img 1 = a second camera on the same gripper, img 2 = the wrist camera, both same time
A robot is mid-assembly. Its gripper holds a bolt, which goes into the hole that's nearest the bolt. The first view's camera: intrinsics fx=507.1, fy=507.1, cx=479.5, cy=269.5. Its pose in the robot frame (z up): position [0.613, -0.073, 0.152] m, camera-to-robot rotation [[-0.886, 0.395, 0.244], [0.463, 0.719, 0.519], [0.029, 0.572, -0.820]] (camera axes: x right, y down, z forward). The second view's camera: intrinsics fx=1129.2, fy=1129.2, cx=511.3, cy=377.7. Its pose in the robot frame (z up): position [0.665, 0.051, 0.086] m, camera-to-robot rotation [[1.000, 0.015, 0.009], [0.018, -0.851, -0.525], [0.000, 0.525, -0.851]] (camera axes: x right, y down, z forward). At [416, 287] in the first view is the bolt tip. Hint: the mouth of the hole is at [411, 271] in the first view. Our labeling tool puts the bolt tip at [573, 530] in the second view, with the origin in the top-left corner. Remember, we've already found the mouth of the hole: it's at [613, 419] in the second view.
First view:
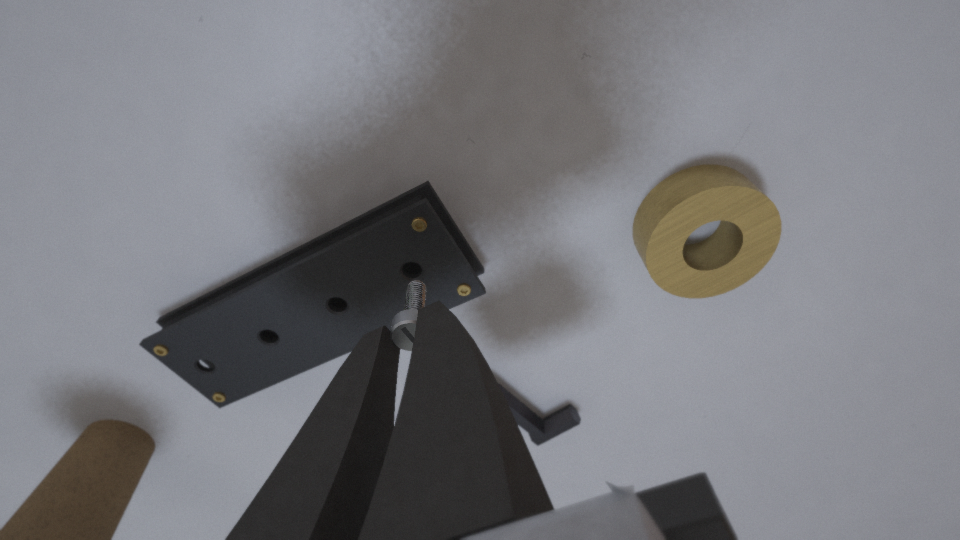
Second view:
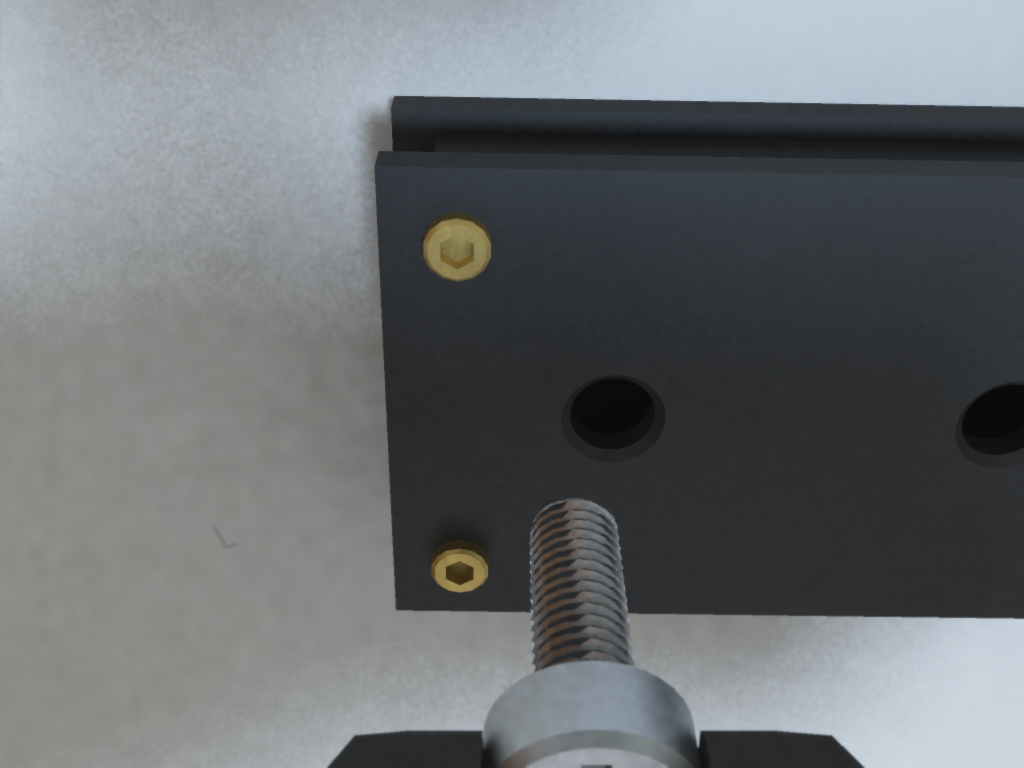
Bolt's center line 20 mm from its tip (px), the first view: [411, 331]
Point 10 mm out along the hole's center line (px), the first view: [409, 289]
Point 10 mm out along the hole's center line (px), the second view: [624, 501]
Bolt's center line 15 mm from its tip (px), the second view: [585, 702]
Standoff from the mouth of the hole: 12.1 mm
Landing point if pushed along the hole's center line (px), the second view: [566, 429]
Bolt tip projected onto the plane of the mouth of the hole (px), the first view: [419, 265]

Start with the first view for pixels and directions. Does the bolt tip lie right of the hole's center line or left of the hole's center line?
Right

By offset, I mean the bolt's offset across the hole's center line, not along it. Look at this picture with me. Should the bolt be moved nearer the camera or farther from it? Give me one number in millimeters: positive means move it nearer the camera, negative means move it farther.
-2.9 mm
